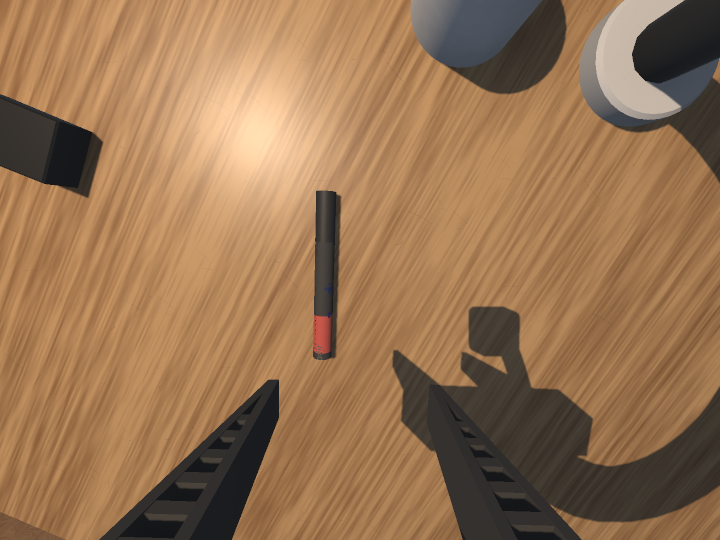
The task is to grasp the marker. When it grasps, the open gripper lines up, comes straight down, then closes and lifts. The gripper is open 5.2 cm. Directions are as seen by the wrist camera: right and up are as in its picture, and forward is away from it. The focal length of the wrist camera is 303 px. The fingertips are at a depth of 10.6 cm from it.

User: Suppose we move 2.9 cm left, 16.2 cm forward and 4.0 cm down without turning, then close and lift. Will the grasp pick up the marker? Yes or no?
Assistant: No
